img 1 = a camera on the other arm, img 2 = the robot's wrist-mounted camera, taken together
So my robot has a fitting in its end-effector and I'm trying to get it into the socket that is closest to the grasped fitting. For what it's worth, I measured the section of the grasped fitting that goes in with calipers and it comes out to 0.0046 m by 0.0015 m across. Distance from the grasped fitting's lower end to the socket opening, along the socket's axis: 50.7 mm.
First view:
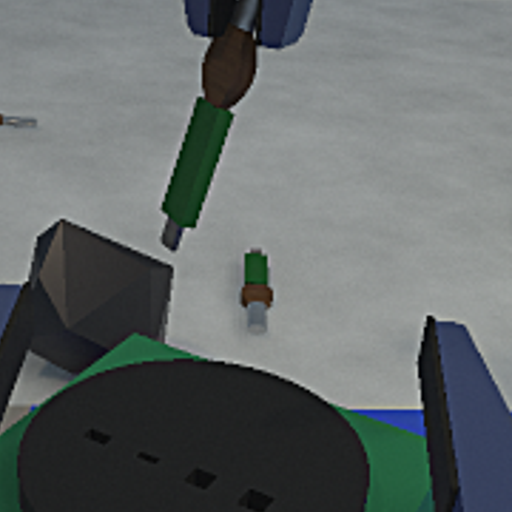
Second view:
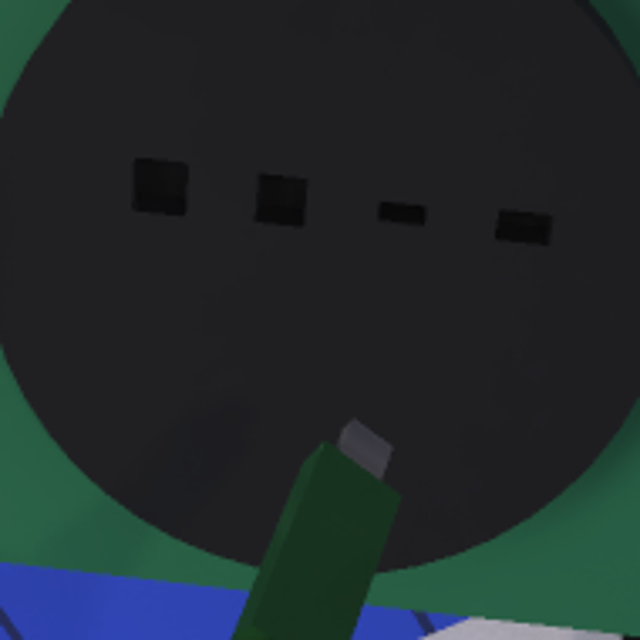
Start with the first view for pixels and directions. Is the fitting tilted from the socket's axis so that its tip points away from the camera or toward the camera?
Toward
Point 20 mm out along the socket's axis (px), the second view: [395, 280]
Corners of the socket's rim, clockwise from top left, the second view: [380, 202], [427, 207], [424, 225], [378, 220]
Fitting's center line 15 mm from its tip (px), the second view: [327, 545]
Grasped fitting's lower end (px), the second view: [368, 436]

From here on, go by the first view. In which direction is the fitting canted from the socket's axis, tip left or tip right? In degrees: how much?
15.1° left

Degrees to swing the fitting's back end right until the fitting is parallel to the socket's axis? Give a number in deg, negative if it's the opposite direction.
-15.1
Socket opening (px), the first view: [147, 457]
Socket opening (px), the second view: [402, 214]

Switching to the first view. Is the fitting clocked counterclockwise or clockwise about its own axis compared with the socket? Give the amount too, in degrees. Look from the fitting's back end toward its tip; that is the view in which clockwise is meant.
31.7° clockwise
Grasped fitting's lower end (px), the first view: [168, 246]

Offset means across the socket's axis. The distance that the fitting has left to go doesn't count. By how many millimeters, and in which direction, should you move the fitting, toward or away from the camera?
2 mm toward the camera
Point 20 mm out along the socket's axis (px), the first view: [151, 381]
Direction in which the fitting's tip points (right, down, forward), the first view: [-0.33, 0.88, 0.33]
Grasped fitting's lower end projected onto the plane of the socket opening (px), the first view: [157, 451]
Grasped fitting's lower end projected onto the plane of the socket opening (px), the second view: [392, 239]
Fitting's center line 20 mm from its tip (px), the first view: [200, 152]

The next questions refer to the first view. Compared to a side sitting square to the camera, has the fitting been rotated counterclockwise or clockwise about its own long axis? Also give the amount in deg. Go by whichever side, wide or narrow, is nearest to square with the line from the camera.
Unclear from this view: somewhere between 15.0° counterclockwise and 67.0° counterclockwise. I'd look again from closer, or from another side.
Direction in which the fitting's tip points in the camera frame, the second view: [0.26, -0.72, 0.64]
